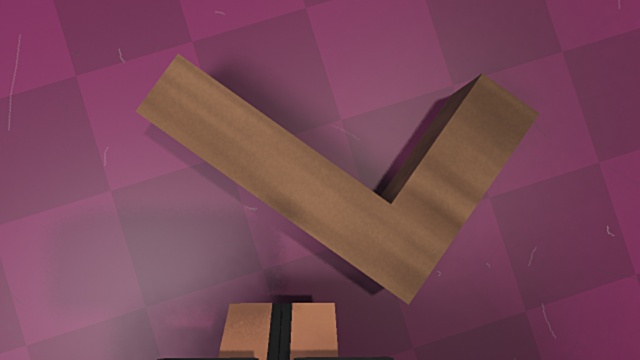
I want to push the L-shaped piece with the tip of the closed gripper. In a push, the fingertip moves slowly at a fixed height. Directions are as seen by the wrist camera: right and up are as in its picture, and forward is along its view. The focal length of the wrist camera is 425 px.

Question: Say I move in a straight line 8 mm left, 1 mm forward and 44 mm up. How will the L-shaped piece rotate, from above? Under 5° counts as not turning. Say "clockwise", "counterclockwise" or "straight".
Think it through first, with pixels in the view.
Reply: The push goes from (282, 315) to (254, 147).
In the view, it goes mostly up.
The center of mass is at (346, 174).
The push's line passes left of the center of mass.
Pushing up, left of the center of mass, turns it clockwise.
Answer: clockwise
